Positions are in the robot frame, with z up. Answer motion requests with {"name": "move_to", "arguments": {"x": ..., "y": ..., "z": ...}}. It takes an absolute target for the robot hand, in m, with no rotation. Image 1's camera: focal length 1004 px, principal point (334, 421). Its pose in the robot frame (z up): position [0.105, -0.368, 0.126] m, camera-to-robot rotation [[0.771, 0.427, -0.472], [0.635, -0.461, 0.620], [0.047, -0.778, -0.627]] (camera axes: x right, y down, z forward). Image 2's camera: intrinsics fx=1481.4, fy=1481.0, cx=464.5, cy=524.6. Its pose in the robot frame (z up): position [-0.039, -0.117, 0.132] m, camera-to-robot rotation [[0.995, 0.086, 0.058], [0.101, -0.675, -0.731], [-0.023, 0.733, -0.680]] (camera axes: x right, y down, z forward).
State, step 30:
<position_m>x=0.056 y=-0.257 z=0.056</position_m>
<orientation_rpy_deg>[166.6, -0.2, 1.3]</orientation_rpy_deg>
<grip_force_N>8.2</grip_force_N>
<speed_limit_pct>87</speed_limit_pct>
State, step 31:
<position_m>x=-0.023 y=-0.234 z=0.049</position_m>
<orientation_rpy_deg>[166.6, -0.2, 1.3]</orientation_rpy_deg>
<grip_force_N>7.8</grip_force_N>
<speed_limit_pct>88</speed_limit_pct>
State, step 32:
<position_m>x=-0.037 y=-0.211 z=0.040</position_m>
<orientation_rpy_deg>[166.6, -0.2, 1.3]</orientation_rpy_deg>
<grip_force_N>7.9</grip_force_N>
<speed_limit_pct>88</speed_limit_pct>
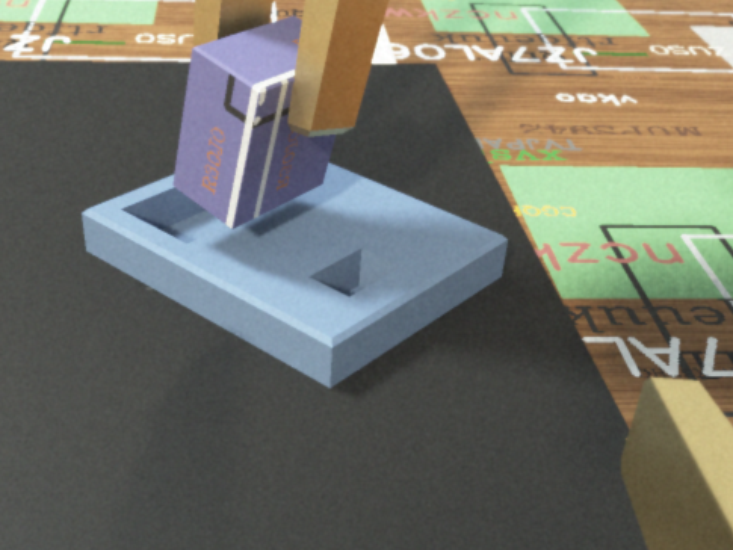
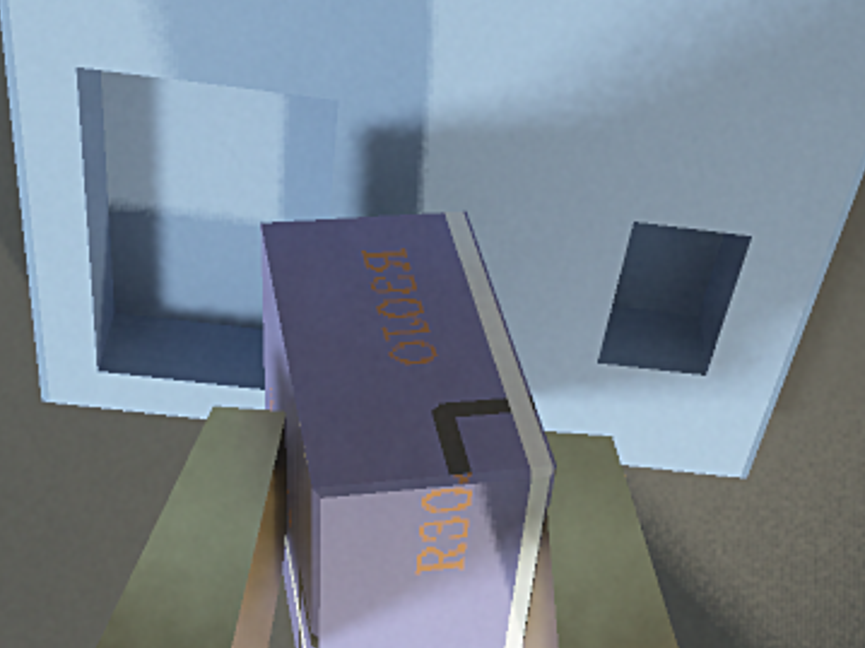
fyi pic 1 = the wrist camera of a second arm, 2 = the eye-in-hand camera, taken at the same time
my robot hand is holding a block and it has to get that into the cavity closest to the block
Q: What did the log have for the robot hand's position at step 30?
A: x=0.056 y=-0.257 z=0.056
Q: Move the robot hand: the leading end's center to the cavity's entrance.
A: {"name": "move_to", "arguments": {"x": -0.053, "y": -0.208, "z": 0.030}}
